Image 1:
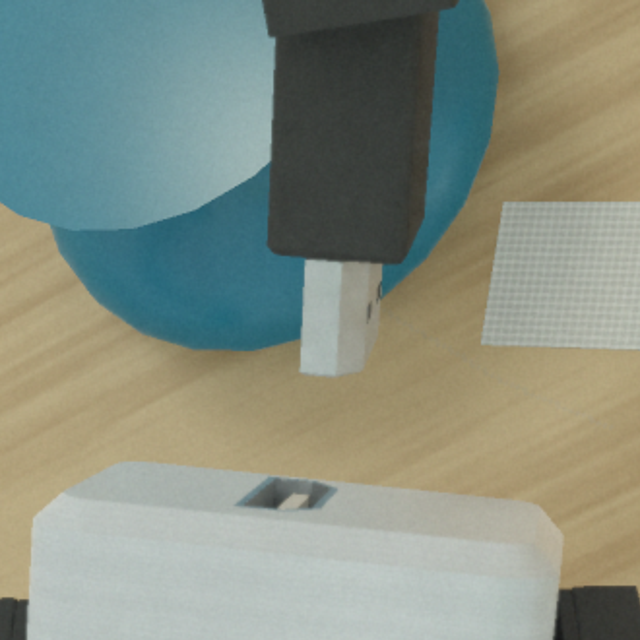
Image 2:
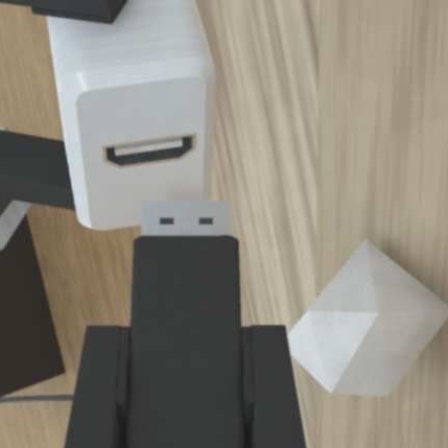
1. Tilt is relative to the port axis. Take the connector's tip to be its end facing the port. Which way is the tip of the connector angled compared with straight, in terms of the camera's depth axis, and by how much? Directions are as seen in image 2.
Away from the camera, 2°
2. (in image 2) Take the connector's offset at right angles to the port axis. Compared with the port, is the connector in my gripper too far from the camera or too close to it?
It's too far from the camera.
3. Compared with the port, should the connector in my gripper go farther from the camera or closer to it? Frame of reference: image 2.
It should go closer to the camera.
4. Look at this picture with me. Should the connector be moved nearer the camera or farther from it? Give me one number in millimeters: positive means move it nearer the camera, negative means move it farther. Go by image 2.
+3.1 mm
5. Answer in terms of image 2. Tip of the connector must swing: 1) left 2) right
1
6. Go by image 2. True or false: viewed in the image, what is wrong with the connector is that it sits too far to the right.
True
